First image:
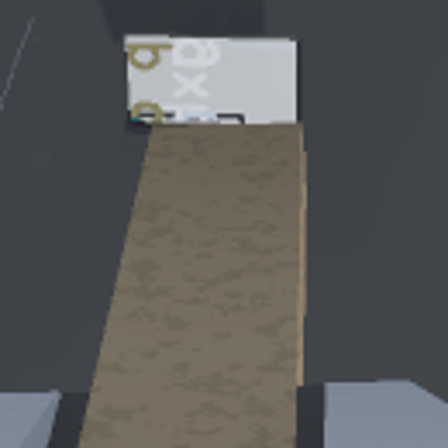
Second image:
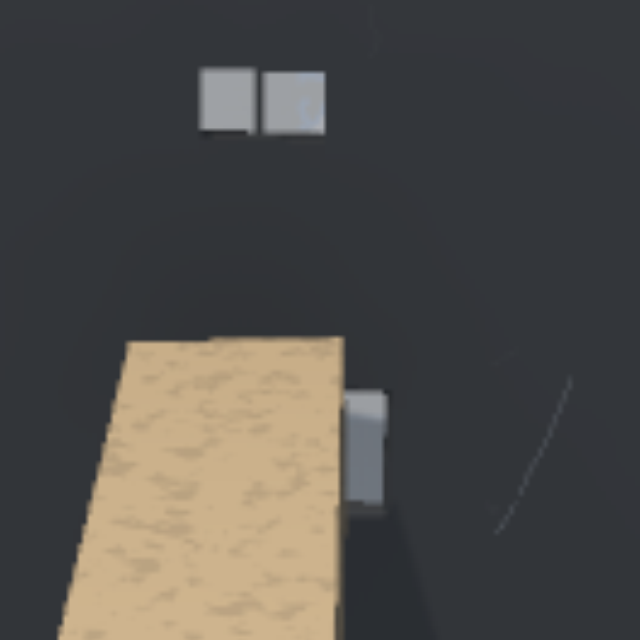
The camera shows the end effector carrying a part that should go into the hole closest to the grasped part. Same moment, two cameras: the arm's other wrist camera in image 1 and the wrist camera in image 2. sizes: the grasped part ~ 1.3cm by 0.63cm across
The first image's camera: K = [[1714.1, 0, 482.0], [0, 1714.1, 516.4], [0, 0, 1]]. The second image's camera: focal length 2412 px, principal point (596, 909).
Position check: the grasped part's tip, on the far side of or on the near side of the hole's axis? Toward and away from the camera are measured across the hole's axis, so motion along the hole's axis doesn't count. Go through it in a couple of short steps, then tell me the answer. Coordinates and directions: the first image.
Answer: The first image: tip at (230, 158), hole at (211, 85)
The second image: tip at (240, 388), hole at (269, 453)
Let g be the gap along the axis, d the offset away from the first image's camera, and s the offset to the right in the first image
s ≈ 2.4 mm
In the first image it looks 5.8 mm out along the axis: 0.33 g + 0.94 d - 0.02 s = 5.8
In the second image it looks -3.8 mm out along the axis: 0.38 g - 0.92 d - 0.05 s = -3.8
Solving: g = 2.9 mm, d = 5.2 mm
Answer: Far side
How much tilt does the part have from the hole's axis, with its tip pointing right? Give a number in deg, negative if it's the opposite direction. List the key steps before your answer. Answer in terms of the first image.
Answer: Tip at (230, 158)
30 mm back along its center line: (212, 308)
If it were straight, that would be at (212, 308)
The difference has a component of 0.0 px right
At about 13.81 px/mm, that's 0.0 / 13.81 = 0.0 mm
Its back end leans asin(0.0 / 30) = 0° that way
Answer: 0
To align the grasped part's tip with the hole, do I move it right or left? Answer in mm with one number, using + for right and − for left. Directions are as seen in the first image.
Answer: -2.4
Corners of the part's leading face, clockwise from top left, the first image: (152, 125), (302, 122), (306, 190), (159, 194)
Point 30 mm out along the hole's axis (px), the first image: (190, 222)
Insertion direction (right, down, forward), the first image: [-0.08, -0.54, 0.84]
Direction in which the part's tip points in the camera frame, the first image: [-0.08, -0.54, 0.84]
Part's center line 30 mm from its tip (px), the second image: (214, 595)
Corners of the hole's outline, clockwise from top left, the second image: (150, 390), (384, 396), (383, 513), (156, 509)
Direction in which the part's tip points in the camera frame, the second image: [-0.08, -0.54, 0.84]
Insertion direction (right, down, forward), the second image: [-0.08, -0.54, 0.84]
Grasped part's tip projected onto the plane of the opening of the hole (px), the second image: (242, 371)
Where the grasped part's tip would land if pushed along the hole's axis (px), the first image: (231, 146)
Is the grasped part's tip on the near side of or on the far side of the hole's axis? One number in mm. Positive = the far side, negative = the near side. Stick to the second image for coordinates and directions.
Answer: -5.3
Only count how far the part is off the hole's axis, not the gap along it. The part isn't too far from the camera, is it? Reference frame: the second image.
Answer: No, it isn't.
